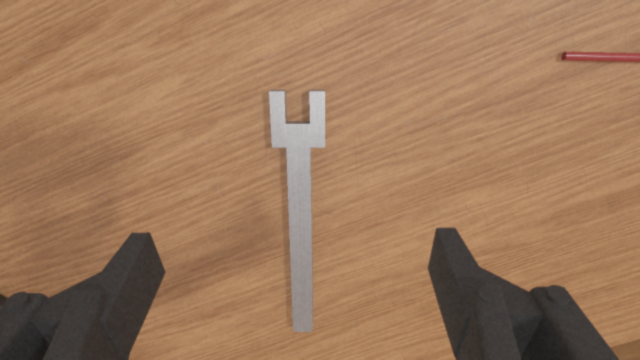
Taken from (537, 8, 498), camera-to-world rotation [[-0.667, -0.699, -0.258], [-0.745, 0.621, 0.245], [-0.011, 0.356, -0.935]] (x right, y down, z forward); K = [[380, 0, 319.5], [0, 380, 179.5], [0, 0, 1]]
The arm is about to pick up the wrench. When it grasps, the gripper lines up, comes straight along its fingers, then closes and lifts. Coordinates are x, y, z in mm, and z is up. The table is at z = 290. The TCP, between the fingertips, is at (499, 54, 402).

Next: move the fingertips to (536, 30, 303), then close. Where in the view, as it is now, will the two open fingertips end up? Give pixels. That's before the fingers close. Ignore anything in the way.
(211, 70) and (373, 66)

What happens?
The fingers miss it, and close on air.

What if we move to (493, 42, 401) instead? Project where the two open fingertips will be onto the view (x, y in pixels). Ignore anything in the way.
(199, 242) and (476, 237)

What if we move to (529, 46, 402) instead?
(89, 162) and (388, 157)
